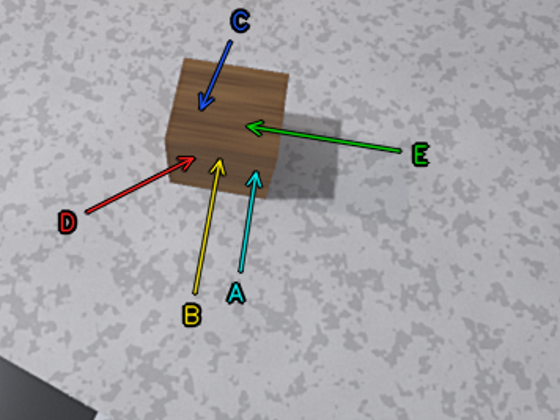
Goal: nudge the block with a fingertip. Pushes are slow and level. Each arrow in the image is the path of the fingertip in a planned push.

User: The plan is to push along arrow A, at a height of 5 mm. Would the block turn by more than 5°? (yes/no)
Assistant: yes
